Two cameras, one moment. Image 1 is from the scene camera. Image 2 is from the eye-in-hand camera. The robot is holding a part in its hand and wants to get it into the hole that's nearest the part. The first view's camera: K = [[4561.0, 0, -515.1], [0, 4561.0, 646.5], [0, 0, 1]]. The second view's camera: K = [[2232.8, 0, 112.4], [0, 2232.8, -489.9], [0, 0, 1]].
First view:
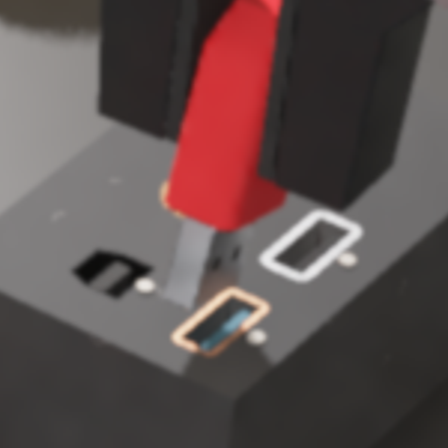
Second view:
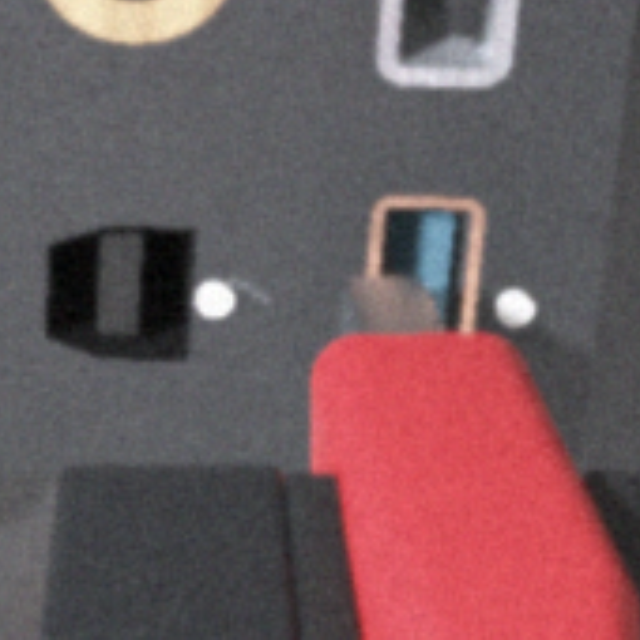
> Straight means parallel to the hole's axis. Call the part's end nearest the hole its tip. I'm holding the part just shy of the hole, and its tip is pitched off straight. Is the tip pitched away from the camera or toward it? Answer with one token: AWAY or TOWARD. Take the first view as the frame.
TOWARD
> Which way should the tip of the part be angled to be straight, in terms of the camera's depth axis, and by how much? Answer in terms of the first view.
Away from the camera, 13°
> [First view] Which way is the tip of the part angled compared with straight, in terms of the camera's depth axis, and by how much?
Toward the camera, 13°
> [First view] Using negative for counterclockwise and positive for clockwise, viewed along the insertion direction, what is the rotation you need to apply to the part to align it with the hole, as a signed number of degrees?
+2°
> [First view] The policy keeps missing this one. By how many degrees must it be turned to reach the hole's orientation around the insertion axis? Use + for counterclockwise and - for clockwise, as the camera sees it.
-2°
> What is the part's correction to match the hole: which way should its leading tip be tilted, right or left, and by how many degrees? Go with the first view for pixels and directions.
Right, 7 degrees
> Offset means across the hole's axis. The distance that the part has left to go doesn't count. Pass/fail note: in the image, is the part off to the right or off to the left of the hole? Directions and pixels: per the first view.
Off to the left
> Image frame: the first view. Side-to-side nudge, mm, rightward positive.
3 mm
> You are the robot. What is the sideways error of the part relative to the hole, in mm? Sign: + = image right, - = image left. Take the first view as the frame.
-3 mm
